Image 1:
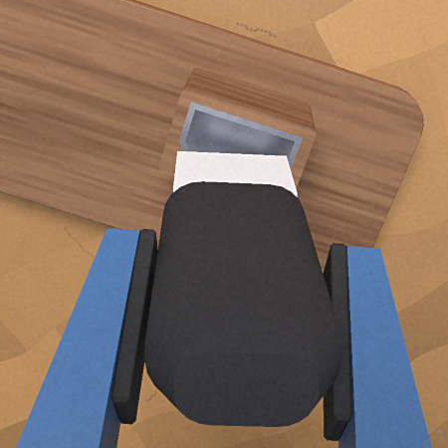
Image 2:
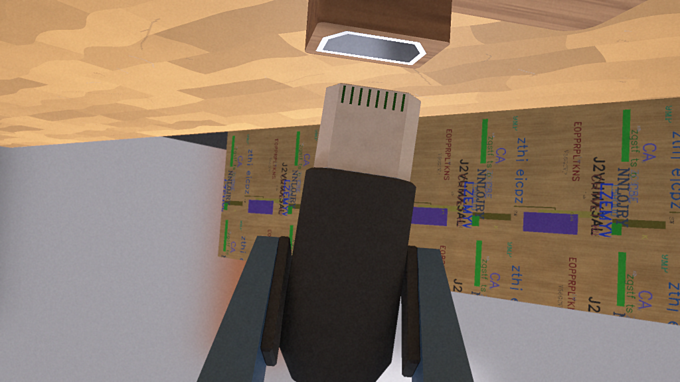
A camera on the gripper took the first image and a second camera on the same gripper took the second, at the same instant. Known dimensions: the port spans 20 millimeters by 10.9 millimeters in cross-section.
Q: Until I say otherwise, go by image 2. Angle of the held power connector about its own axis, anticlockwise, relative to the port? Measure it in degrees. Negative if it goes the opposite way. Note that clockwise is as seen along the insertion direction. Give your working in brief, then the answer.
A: Across its tip, its midline runs from [326, 88] to [420, 101]
Matched to the port, that would run from [327, 84] to [417, 104]
So it's rolled about 14° anticlockwise
Answer: 14

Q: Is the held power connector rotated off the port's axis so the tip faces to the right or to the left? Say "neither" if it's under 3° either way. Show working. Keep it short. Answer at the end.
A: Tip at [373, 94]
50 mm back along its center line: [336, 341]
If it were straight, that would be at [357, 342]
The difference has a component of 21.3 px to the left
At about 5.06 px/mm, that's 21.3 / 5.06 = 4.2 mm
Its rear end leans asin(4.2 / 50) = 5° that way, so its tip points to the right
Answer: Right

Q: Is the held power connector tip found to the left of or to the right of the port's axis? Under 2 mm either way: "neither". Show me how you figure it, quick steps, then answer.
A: Tip at [373, 94], port at [373, 48]
Gap along the axis ≈ 10.5 mm
Pushed straight in, it lands at [376, 44]
Its miss has a component of 2.7 px to the right
Scale that way ≈ 4.81 px/mm
Offset = 2.7 / 4.81 = 0.6 mm
Answer: neither

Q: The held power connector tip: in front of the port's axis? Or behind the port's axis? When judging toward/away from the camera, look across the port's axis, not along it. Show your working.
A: Image 2: tip at [373, 94], port at [373, 48]
Image 1: tip at [230, 179], port at [236, 151]
Let g be the gap along the axis, d the offset away from image 2's camera, and s the offset to the right in image 2
s ≈ 0.6 mm
In image 2 it looks 9.2 mm out along the axis: 0.94 g + 0.35 d = 9.2
In image 1 it looks 5.3 mm out along the axis: 0.32 g - 0.94 d + 0.1 s = 5.3
Solving: g = 10.5 mm, d = -2.0 mm
Answer: In front
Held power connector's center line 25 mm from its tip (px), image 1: [235, 244]
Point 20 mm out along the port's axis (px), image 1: [231, 188]
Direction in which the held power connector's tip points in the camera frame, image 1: [-0.03, -0.36, 0.93]
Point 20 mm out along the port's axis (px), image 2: [367, 141]
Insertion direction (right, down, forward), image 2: [0.07, -1.00, 0.06]
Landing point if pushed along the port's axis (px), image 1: [233, 160]

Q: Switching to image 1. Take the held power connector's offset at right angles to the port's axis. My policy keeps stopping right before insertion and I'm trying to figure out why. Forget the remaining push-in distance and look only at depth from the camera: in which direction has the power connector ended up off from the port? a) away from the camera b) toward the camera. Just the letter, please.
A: a

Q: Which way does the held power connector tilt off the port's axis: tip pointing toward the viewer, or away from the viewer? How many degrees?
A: 1° toward

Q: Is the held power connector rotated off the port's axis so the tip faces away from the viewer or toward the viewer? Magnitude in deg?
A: 1° toward

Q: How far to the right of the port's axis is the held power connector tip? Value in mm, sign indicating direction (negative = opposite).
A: -0.3
